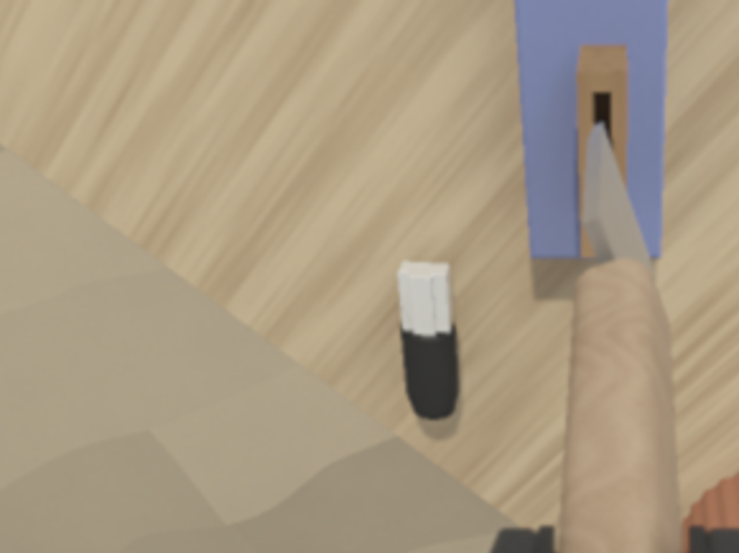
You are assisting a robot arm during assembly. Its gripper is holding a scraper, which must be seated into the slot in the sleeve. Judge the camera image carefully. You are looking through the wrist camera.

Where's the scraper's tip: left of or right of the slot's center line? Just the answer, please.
Right
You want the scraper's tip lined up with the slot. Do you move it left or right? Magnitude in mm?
Left, 3.8 mm
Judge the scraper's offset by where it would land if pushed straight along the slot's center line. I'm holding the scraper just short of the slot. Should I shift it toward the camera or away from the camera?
I should shift it away from the camera.
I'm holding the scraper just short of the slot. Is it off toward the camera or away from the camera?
It's off toward the camera.
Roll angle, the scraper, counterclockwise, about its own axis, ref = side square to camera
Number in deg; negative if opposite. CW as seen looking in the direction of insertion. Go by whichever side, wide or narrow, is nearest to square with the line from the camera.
19
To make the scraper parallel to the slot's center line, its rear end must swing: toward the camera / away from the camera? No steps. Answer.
Toward
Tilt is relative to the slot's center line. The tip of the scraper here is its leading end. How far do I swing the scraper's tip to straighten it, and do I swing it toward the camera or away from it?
7°, away from the camera
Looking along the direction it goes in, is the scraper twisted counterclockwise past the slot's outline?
Yes.
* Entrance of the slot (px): [603, 171]
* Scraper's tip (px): [623, 194]
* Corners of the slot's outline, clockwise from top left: [592, 91], [611, 91], [612, 243], [595, 243]
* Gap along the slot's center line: 30.9 mm
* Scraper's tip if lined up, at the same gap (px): [600, 230]
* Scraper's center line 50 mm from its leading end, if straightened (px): [624, 327]
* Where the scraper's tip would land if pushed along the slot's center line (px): [623, 139]
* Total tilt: 7°
